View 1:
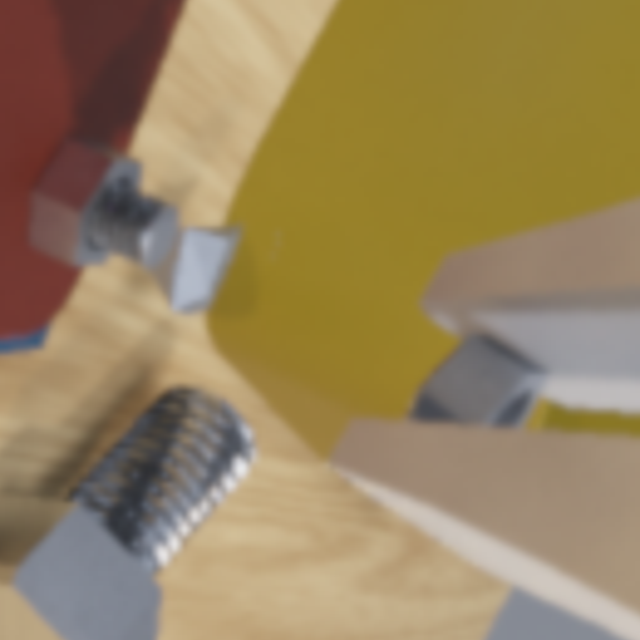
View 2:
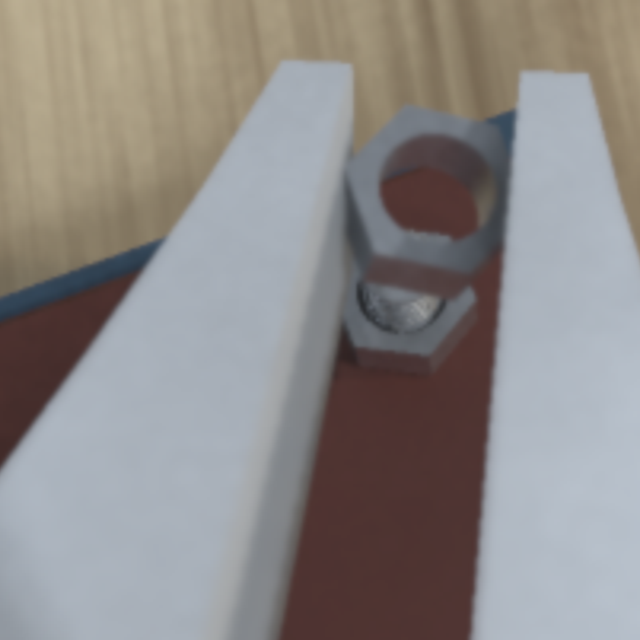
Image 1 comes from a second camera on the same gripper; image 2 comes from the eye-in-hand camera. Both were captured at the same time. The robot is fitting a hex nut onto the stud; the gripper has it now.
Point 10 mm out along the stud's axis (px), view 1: (267, 286)
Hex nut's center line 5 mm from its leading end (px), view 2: (437, 188)

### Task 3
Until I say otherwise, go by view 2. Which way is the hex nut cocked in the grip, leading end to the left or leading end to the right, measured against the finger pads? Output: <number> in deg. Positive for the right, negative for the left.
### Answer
-12
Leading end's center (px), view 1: (442, 385)

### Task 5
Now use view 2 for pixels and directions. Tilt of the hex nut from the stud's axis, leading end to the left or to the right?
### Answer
Left
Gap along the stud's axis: 27.7 mm
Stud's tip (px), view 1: (162, 238)
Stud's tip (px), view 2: (399, 265)
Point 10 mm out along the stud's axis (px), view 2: (392, 214)

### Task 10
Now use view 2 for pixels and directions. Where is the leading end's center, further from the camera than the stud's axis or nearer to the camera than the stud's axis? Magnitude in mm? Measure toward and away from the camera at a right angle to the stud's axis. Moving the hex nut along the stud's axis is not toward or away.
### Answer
7.8 mm nearer

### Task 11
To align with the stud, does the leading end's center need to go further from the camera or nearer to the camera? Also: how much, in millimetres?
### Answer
7.8 mm further
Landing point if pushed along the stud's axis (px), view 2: (437, 363)
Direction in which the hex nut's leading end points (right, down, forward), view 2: [-0.29, 0.43, 0.85]
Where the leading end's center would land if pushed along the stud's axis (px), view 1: (121, 236)

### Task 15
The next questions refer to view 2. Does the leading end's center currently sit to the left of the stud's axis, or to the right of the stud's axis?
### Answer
Right

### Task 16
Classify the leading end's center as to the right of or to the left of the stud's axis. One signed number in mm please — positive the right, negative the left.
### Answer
+1.9
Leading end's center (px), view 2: (422, 219)
